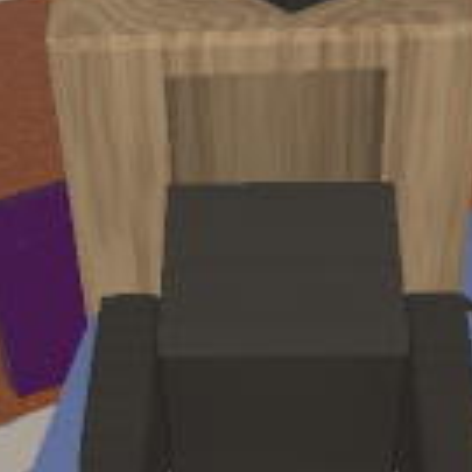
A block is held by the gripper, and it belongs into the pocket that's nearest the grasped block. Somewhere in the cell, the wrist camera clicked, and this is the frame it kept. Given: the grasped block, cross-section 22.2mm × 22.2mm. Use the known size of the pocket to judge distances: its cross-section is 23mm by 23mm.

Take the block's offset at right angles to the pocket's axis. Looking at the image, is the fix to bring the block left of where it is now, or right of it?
The fix is to bring it right.
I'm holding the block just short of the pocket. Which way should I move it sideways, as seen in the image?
Right.
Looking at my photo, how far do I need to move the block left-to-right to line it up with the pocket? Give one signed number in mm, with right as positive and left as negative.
+1 mm
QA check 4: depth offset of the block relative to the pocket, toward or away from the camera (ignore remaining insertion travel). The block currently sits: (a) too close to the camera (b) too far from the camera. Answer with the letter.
b
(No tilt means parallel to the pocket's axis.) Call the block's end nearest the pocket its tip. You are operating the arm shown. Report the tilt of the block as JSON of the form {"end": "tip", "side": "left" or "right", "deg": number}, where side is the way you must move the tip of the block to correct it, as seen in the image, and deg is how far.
{"end": "tip", "side": "left", "deg": 3.4}
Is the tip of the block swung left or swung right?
It's swung right.
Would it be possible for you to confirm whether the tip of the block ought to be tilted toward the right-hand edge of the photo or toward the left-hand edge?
It ought to be tilted toward the left-hand edge.
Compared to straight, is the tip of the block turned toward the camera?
Yes
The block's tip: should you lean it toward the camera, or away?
away
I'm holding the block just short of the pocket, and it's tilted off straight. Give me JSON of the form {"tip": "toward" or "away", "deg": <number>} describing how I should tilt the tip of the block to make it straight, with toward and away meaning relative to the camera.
{"tip": "away", "deg": 9.0}
